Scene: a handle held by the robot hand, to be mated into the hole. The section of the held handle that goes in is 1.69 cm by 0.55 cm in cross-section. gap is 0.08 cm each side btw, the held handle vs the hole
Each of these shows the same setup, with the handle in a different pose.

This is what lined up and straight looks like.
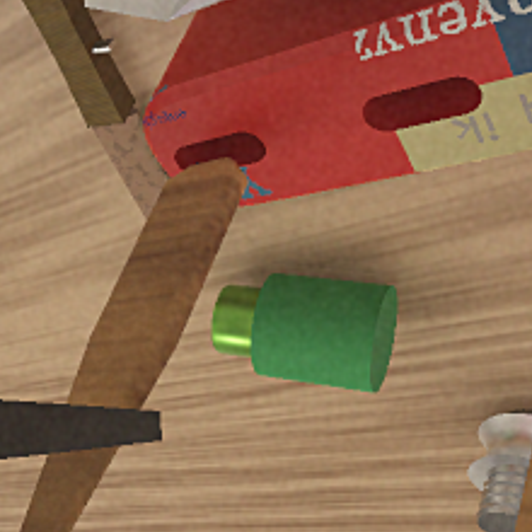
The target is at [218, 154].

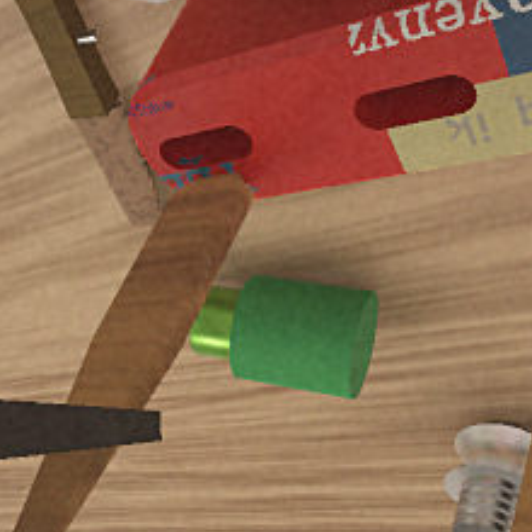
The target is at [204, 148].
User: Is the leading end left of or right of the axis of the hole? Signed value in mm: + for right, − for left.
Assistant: 4.8

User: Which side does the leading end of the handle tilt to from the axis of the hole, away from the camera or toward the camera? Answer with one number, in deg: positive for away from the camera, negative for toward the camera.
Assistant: 2

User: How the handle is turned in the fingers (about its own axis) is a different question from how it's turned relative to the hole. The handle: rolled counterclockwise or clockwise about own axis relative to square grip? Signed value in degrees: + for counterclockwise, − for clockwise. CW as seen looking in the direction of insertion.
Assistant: -3

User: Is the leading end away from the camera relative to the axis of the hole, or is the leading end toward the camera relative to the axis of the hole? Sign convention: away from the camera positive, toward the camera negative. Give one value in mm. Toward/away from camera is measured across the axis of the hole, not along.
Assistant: 5.8

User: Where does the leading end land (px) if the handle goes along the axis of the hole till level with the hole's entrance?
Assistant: [219, 181]

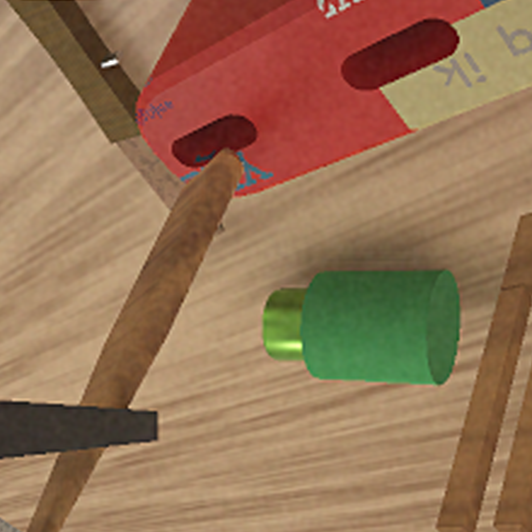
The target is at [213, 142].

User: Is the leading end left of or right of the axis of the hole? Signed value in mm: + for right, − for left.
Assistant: 2.7

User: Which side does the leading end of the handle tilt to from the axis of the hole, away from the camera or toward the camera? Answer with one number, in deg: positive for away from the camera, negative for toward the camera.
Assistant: -1

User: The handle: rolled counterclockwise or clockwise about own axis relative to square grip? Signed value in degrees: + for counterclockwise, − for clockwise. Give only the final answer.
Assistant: 27

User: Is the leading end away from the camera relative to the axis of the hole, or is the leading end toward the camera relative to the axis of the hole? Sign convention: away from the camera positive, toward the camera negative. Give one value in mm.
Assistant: 2.1

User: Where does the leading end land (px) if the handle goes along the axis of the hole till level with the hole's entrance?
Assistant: [223, 156]

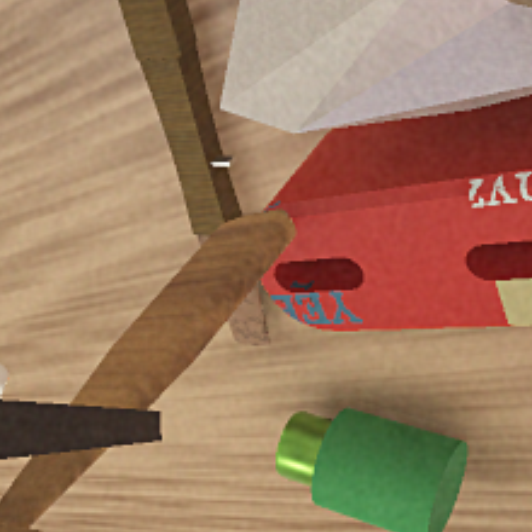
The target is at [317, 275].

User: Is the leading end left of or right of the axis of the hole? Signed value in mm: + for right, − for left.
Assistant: -13.6

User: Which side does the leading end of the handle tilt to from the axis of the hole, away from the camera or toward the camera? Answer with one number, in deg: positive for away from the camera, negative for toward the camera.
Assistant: 0

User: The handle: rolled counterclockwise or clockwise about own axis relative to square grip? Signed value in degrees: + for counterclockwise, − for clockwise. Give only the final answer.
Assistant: 2

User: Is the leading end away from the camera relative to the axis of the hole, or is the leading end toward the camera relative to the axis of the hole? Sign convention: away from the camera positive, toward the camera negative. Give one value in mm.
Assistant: -3.6

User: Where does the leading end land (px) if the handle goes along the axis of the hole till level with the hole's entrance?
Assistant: [266, 219]

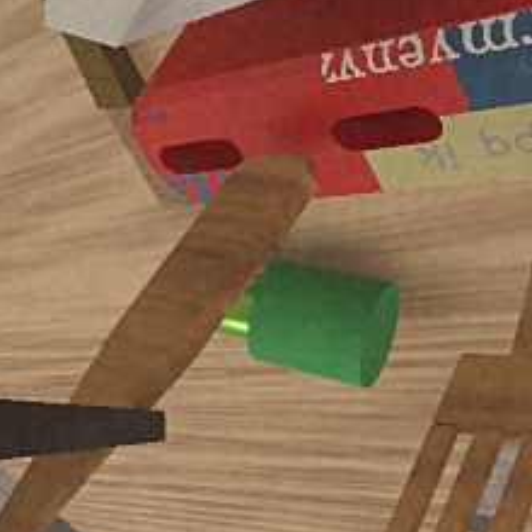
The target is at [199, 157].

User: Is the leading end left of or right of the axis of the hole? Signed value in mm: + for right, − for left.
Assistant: 13.6

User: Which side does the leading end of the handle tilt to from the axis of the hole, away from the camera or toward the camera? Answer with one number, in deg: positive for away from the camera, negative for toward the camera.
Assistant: -8

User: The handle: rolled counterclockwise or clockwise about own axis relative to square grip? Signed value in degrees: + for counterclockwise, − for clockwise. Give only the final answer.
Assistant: -4

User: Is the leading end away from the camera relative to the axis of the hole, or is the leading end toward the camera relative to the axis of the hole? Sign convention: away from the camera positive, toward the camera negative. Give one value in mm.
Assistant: -16.3

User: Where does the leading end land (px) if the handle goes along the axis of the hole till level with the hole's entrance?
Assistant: [298, 143]

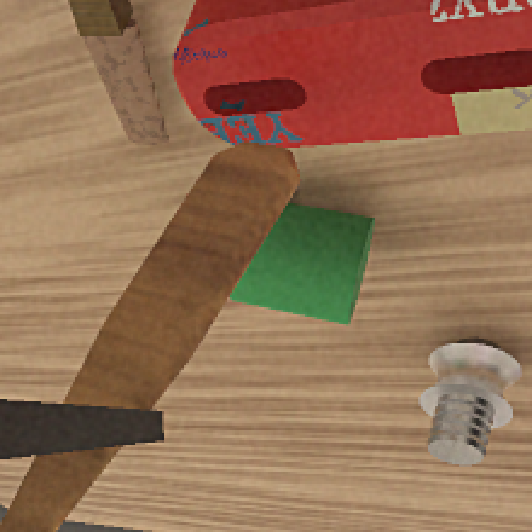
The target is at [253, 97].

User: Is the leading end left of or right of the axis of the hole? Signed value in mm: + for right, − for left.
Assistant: 5.1

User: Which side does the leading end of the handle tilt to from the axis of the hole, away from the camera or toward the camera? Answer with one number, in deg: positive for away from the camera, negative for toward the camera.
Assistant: -6

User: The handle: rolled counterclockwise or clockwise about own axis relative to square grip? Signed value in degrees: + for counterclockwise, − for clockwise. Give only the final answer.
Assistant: -12

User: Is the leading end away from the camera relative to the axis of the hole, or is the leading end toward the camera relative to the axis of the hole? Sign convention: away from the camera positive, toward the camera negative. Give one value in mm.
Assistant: 0.4

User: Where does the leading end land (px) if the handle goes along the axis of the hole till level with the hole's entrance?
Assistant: [281, 109]

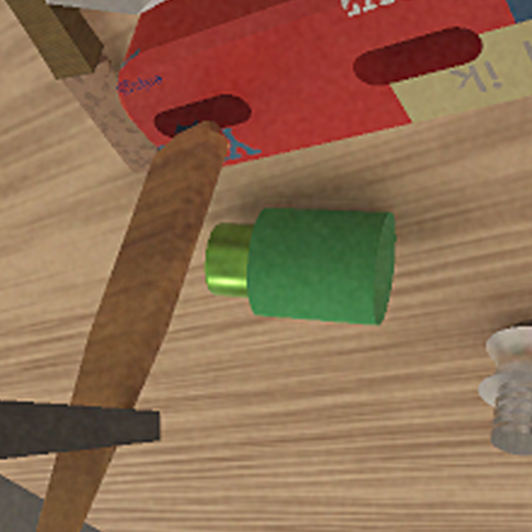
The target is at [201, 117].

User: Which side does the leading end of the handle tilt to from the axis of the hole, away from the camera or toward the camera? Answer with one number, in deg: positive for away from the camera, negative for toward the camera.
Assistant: -1

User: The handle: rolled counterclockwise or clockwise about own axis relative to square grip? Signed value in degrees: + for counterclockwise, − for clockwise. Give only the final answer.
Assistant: 13

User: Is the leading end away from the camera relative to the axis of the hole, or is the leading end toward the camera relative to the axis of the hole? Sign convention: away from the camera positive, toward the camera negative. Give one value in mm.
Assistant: 3.3

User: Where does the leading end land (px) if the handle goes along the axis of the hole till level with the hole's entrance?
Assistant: [197, 129]

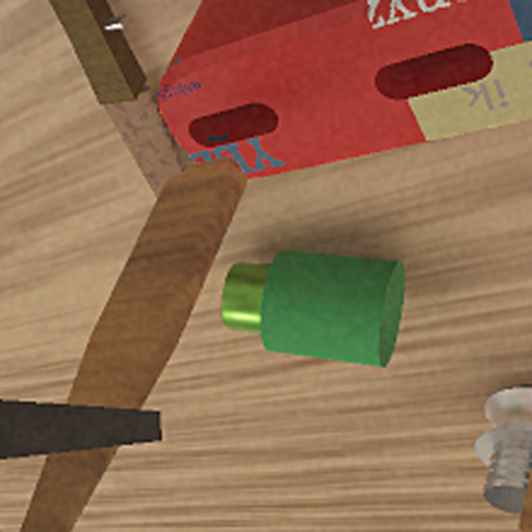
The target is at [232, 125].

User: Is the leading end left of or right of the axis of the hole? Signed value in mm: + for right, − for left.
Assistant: -0.1

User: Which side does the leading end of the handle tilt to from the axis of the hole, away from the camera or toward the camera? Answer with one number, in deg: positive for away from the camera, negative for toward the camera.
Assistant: 0

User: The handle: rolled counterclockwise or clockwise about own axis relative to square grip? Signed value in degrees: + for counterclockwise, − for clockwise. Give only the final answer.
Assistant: 0

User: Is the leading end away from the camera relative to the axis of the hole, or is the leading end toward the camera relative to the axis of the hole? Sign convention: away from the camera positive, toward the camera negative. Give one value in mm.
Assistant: 0.1

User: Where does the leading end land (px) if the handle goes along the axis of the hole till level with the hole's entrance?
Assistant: [231, 126]
